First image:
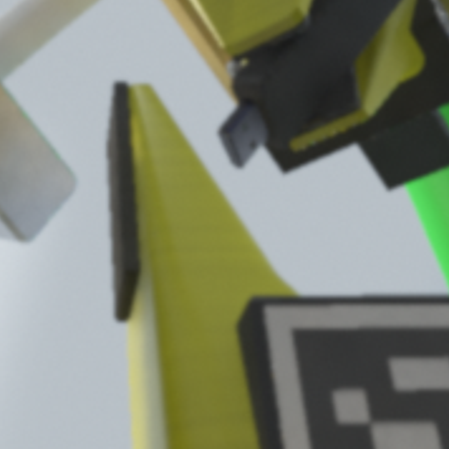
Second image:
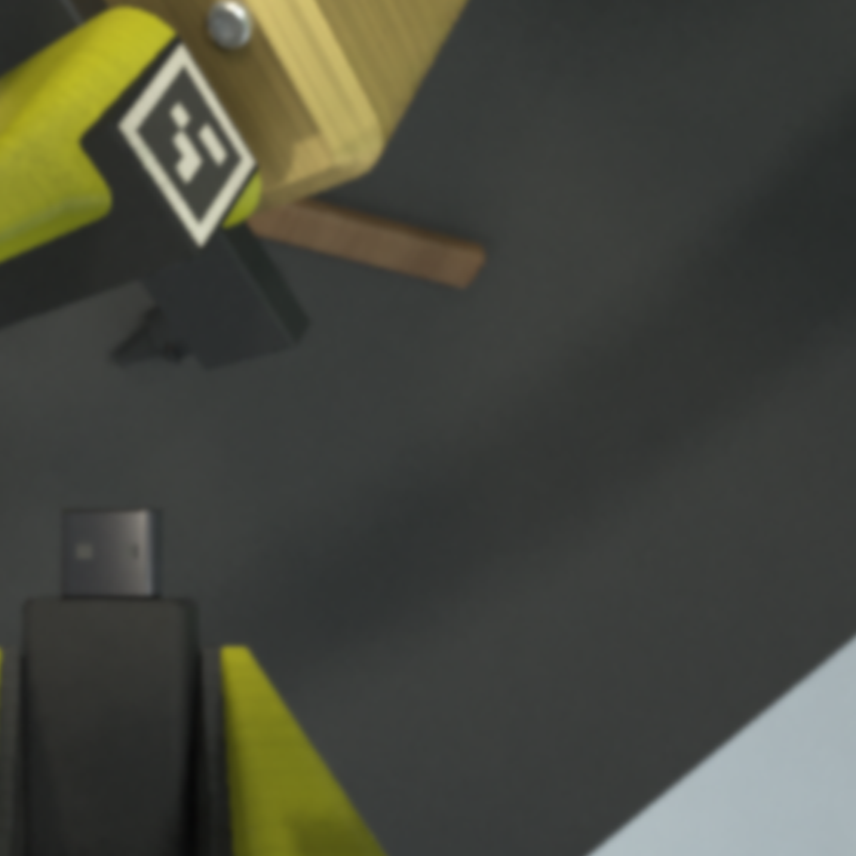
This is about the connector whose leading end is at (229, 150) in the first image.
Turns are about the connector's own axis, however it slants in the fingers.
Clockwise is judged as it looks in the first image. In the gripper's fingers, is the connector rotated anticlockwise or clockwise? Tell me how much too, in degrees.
clockwise, 17°
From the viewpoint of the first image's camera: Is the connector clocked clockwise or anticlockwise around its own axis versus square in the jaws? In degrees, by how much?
clockwise, 17°
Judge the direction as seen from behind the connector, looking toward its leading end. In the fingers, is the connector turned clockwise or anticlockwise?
anticlockwise
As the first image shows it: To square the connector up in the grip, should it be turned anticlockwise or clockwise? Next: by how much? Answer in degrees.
anticlockwise, 17°
